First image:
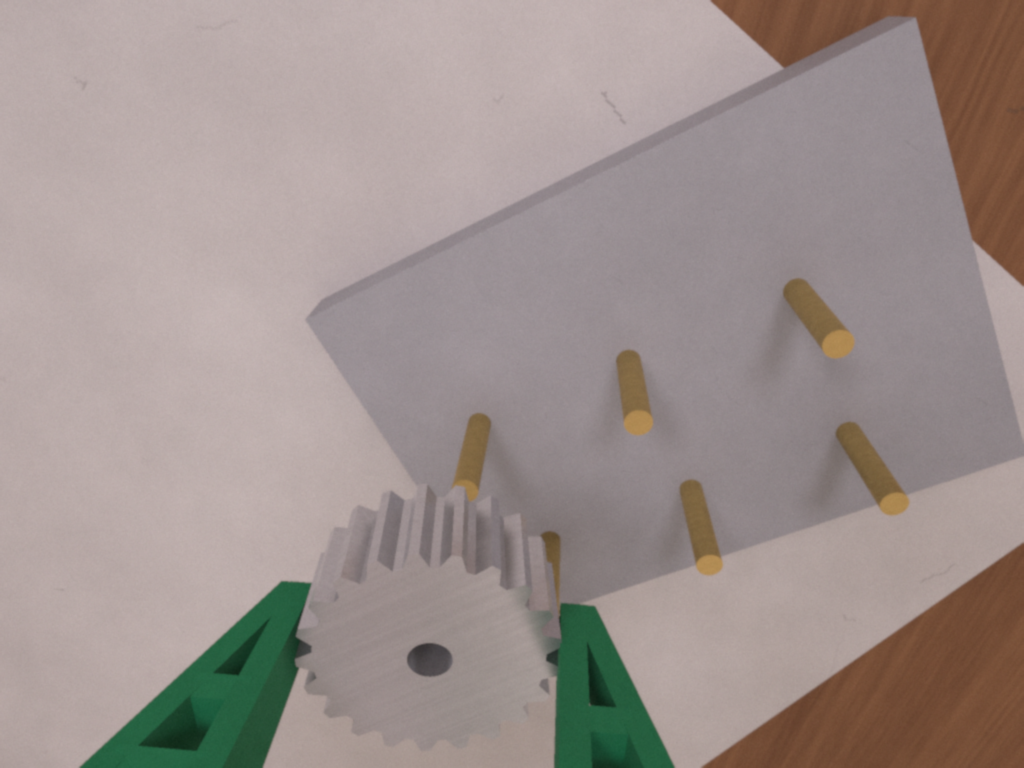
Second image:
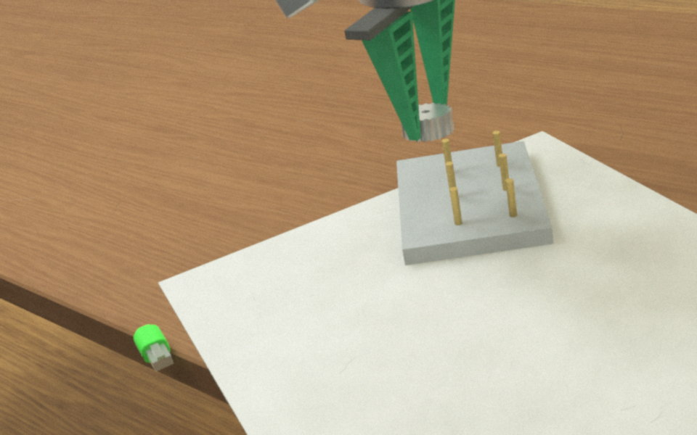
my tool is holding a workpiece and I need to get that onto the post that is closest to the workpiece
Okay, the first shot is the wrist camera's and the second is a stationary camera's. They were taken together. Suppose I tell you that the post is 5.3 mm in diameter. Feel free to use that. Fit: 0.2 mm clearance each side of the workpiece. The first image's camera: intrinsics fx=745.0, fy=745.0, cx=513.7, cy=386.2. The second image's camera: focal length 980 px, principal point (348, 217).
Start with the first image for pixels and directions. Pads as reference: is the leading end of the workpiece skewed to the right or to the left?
Left
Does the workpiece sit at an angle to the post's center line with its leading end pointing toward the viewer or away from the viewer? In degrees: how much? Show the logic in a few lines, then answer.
If it were straight, the workpiece would be seen about 43° from end-on
It's seen about 41° from end-on
Its rear end leans 43 - 41 = 2° toward the viewer, so its leading end points away from the viewer
Answer: 2° away
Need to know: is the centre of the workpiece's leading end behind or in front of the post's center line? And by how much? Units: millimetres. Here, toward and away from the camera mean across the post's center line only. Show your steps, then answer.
The first image: leading end at (436, 582), post at (464, 491)
The second image: leading end at (428, 132), post at (453, 188)
Let g be the gap along the axis, d the offset away from the first image's camera, and s the offset to the right in the first image
s ≈ -1.3 mm
In the first image it looks 13.2 mm out along the axis: 0.59 g + 0.81 d + 0.01 s = 13.2
In the second image it looks 37.9 mm out along the axis: 0.88 g - 0.3 d + 0.38 s = 37.9
Solving: g = 39.4 mm, d = -12.4 mm
Answer: 12.4 mm in front
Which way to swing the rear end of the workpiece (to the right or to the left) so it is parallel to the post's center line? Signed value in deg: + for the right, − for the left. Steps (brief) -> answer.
Leading end at (436, 582)
10 mm back along its center line: (432, 634)
If it were straight, that would be at (424, 635)
The difference has a component of 7.6 px to the right
At about 7.77 px/mm, that's 7.6 / 7.77 = 1.0 mm
Its rear end leans asin(1.0 / 10) = 6° that way, so its leading end points to the left
Answer: -6
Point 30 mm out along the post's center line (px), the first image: (441, 600)
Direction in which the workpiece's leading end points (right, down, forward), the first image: [-0.04, -0.44, 0.90]
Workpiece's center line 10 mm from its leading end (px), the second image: (426, 118)
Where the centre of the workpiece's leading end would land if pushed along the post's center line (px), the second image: (436, 186)
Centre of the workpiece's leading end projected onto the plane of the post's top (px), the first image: (470, 436)
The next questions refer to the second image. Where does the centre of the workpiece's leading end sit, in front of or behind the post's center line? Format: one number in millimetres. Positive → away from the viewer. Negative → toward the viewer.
6.9
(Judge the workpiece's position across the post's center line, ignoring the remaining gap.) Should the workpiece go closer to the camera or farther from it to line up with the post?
Closer
